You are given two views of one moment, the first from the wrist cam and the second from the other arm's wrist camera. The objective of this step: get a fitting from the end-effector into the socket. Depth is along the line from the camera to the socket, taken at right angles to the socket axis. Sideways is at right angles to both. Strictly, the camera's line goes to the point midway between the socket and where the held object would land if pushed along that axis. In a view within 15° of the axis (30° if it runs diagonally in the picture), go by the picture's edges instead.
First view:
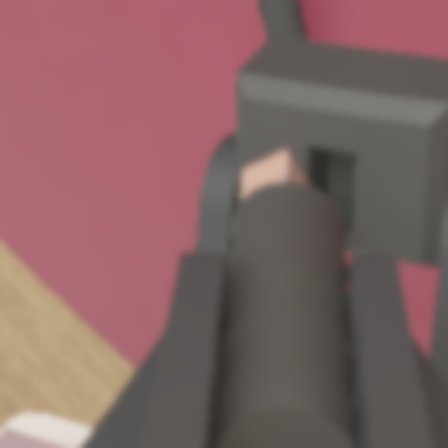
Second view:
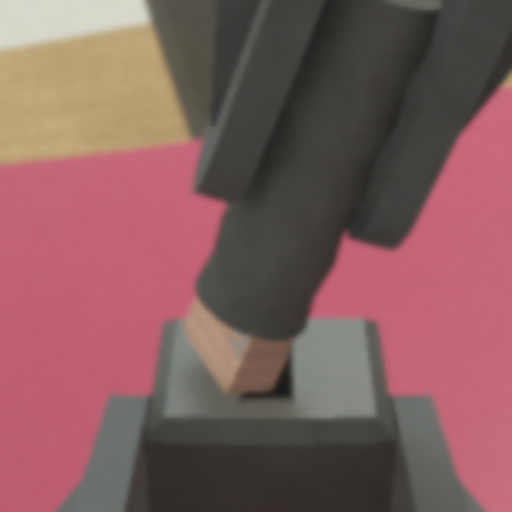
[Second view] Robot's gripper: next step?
Tilt the fitting's tail end 19° left, pivoting on its leading end. Twist it 30° clockwise, as seen from its tail end. Move the fitting 5.1 mm right. Then push it straight in.
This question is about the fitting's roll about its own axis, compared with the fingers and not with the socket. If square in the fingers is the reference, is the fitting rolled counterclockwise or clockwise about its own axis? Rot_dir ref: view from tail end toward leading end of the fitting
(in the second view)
Counterclockwise
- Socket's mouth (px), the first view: [330, 190]
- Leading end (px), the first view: [289, 192]
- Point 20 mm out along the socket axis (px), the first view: [277, 268]
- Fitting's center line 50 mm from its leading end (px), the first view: [286, 439]
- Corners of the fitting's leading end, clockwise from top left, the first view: [246, 168], [286, 149], [331, 215], [291, 233]
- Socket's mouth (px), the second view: [266, 372]
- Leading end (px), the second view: [225, 360]
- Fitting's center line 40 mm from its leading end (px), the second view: [341, 87]
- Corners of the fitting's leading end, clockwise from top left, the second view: [183, 331], [224, 330], [268, 390], [225, 393]
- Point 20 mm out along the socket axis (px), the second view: [266, 239]
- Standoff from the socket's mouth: 2.0 mm
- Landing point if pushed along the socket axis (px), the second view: [225, 373]
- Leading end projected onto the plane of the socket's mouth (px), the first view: [294, 185]
